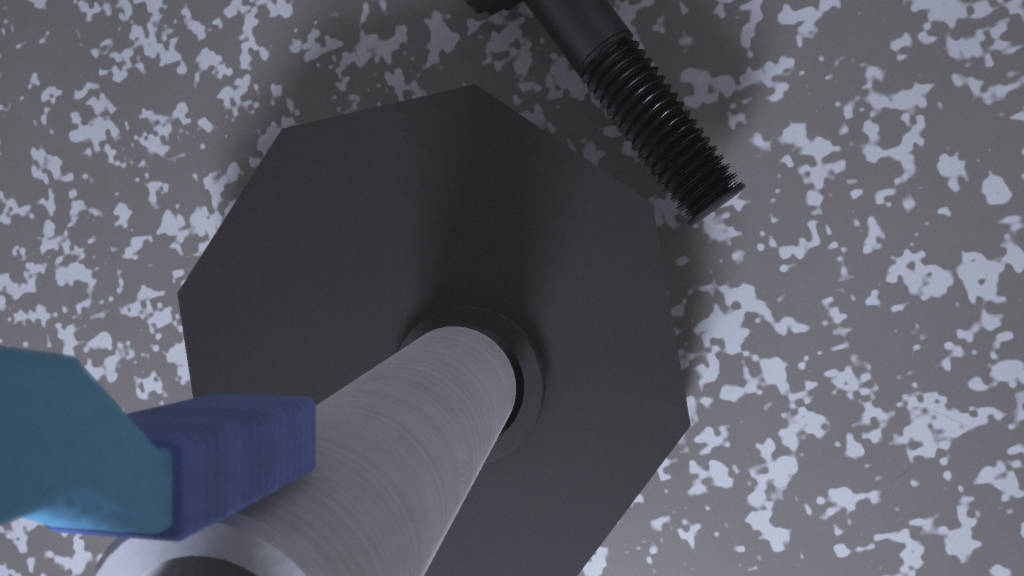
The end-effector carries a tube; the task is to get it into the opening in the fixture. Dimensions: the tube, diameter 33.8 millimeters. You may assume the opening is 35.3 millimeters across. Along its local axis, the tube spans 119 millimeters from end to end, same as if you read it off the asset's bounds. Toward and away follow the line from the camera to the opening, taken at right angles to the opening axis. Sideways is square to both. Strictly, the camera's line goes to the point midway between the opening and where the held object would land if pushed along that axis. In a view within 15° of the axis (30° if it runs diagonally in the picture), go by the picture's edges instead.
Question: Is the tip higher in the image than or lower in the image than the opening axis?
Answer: higher
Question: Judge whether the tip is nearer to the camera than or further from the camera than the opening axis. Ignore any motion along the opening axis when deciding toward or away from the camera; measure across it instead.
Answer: nearer
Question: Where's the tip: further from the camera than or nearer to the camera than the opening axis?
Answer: nearer
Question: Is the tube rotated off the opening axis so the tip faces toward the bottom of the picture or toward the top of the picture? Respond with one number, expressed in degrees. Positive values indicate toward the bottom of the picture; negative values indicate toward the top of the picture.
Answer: -7
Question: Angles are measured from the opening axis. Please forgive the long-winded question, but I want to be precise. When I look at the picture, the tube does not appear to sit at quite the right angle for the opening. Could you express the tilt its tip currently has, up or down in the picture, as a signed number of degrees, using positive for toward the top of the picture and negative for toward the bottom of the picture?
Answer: +7°
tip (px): (455, 386)
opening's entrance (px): (464, 385)
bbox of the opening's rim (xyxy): [407, 326, 523, 445]
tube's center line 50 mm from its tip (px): (400, 447)
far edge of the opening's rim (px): (413, 411)
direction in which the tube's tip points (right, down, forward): [0.16, -0.13, 0.98]
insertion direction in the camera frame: [0.19, 0.00, 0.98]
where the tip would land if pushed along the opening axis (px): (466, 381)
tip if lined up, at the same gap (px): (454, 391)
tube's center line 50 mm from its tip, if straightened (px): (392, 417)
